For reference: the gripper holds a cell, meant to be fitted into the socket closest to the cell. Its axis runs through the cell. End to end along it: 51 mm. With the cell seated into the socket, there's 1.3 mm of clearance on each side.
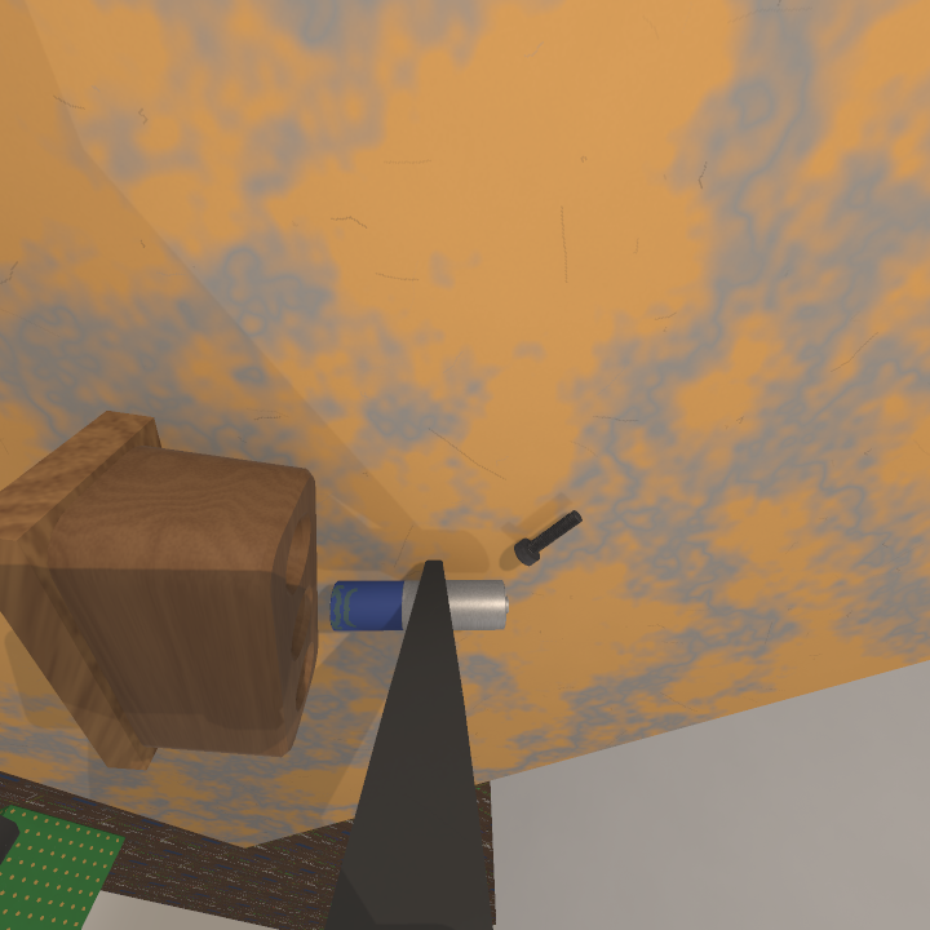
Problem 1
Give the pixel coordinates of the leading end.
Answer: (335, 605)

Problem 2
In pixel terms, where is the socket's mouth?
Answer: (302, 622)

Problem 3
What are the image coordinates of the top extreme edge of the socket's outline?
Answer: (309, 591)

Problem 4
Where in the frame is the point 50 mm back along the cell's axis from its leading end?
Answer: (503, 604)

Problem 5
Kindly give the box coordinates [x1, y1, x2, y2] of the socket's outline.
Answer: [293, 591, 310, 654]

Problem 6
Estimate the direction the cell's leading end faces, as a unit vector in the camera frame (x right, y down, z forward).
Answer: [-1.00, 0.00, -0.02]

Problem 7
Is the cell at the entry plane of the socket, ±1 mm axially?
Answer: no

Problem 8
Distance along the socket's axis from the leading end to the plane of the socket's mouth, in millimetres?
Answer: 7.6 mm

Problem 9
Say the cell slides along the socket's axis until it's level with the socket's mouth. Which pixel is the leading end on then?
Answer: (309, 602)

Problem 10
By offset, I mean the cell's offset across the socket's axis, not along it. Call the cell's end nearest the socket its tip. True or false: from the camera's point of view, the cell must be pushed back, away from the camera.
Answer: False

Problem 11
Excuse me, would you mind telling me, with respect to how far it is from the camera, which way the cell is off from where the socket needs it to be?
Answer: Too far from the camera

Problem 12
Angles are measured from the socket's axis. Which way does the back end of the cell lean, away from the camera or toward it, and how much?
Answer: Toward the camera, 7.2 degrees.

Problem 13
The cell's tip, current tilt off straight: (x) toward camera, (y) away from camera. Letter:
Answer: y

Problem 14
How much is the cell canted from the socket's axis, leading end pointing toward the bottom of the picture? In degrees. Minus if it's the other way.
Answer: 6.2
